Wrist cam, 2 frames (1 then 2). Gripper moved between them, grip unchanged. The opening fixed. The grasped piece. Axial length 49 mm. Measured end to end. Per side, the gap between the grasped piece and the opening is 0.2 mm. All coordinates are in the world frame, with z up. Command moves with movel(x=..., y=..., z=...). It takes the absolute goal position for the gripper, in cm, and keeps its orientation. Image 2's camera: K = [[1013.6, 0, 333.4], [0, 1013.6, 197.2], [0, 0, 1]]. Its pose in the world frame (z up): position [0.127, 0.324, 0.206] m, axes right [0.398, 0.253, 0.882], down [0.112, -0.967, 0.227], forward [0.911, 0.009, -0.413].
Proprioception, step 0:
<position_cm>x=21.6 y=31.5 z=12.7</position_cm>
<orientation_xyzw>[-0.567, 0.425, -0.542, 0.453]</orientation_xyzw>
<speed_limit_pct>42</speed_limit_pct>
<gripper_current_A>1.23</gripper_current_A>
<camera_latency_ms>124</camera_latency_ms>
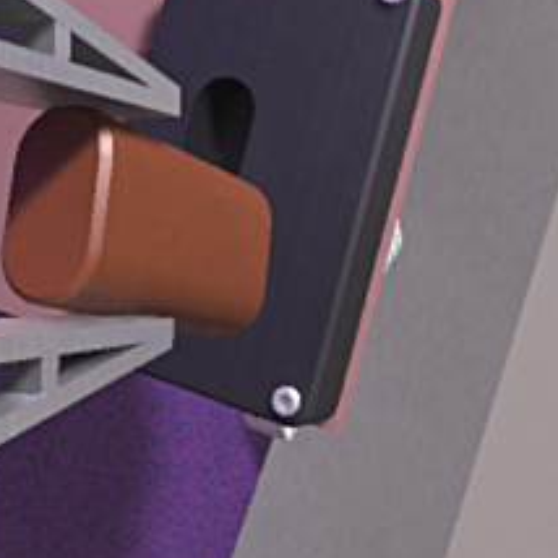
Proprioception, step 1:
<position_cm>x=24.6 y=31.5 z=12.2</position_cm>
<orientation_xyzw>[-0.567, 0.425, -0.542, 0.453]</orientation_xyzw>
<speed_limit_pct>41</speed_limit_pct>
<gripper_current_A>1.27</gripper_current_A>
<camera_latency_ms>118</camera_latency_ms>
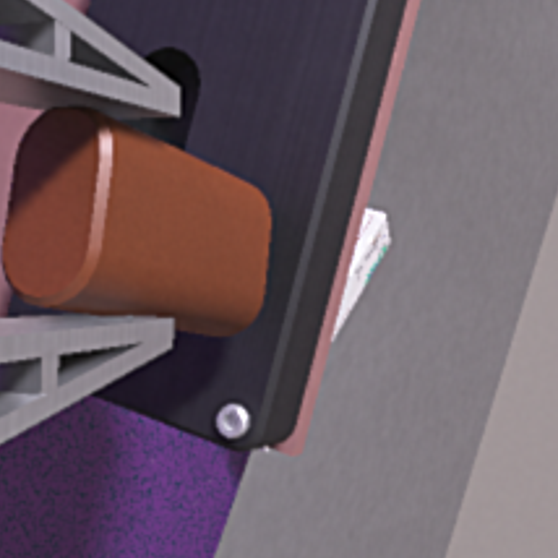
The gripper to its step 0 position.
movel(x=21.6, y=31.5, z=12.7)
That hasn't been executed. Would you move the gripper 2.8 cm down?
movel(x=24.6, y=31.5, z=9.4)
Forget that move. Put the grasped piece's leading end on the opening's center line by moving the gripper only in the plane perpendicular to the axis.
movel(x=24.6, y=33.6, z=9.3)
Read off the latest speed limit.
41%
